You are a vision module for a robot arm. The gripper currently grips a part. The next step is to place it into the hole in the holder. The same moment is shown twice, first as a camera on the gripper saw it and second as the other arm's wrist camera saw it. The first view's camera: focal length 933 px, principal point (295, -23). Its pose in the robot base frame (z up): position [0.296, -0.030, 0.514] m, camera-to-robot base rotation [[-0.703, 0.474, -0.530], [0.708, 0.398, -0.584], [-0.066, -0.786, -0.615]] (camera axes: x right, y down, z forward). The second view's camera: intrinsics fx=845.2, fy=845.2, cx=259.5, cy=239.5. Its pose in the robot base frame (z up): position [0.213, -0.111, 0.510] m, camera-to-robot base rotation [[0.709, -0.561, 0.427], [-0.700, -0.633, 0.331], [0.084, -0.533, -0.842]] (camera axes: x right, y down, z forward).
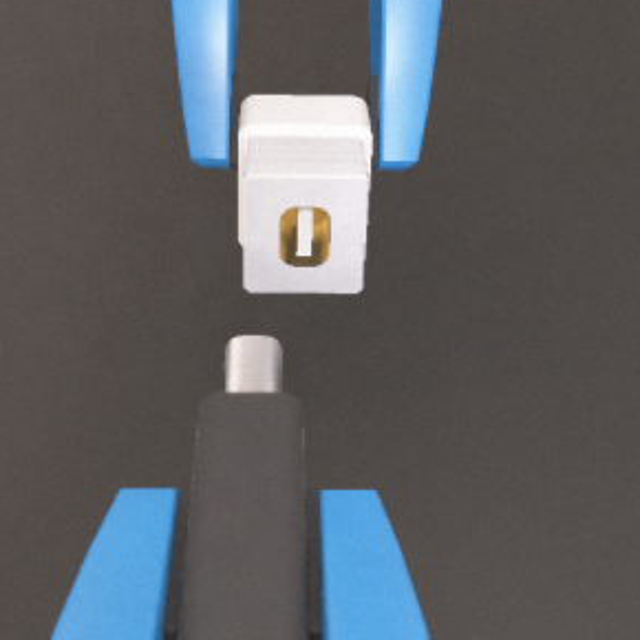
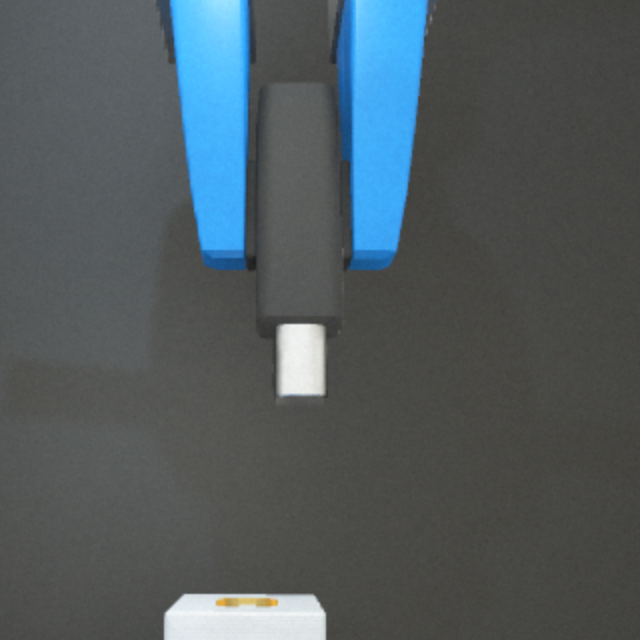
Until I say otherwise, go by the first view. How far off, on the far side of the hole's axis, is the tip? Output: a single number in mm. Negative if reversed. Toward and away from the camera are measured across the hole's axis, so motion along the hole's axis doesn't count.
-0.1
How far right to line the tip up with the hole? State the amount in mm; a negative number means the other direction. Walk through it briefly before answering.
Tip at (253, 366), hole at (304, 237)
Gap along the axis ≈ 27.7 mm
Pushed straight in, it lands at (259, 236)
Its miss has a component of 45.9 px left
Scale that way ≈ 6.01 px/mm
Offset = 45.9 / 6.01 = 7.6 mm
So: 7.6
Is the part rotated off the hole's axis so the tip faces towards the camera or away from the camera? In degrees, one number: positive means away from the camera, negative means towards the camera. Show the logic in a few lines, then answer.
If it were straight, the part would be seen about 46° from end-on
It's seen about 46° from end-on
Its back end leans 46 - 46 = 0°
So: 0
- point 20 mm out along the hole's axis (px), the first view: (307, 326)
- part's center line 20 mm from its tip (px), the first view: (249, 497)
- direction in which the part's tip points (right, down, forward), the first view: [-0.01, -0.40, 0.92]
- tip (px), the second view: (299, 401)
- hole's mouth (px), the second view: (247, 602)
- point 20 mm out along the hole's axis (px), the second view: (248, 454)
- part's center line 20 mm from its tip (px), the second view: (298, 271)
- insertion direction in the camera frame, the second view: [0.00, 0.95, -0.31]
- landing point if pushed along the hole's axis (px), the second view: (301, 602)
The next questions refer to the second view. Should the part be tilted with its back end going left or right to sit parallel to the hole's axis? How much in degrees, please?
0 deg
